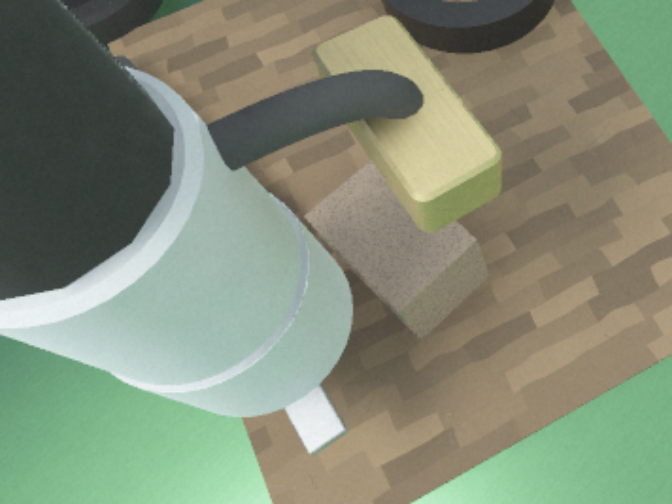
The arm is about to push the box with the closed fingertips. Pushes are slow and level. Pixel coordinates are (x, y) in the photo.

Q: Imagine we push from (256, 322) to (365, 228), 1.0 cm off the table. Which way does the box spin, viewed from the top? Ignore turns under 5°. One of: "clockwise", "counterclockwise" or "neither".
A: clockwise
